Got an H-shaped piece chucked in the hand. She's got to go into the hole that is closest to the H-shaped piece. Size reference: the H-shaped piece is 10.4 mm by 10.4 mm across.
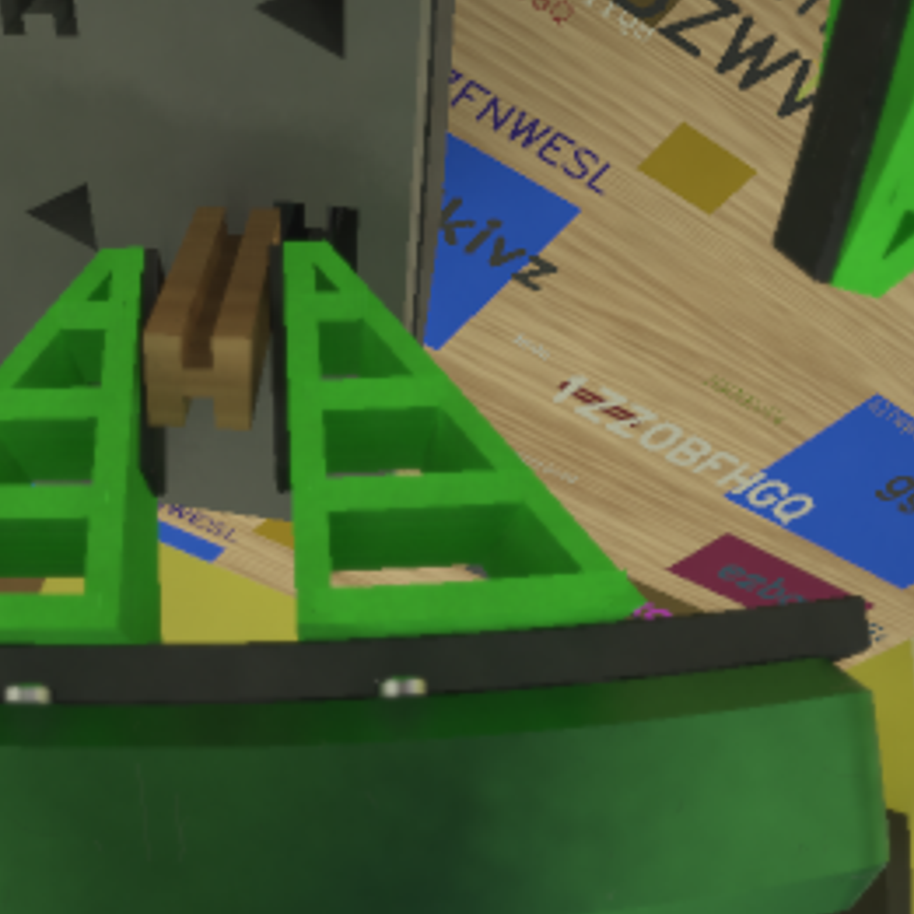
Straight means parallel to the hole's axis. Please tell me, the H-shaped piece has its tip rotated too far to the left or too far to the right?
Too far to the left.

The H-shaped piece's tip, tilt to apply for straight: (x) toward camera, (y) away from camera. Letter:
x

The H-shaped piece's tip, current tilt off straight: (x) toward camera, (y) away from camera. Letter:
y

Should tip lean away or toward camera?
toward

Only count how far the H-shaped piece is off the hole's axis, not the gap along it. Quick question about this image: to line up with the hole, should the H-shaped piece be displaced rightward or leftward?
It should be displaced rightward.

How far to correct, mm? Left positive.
-9.0 mm
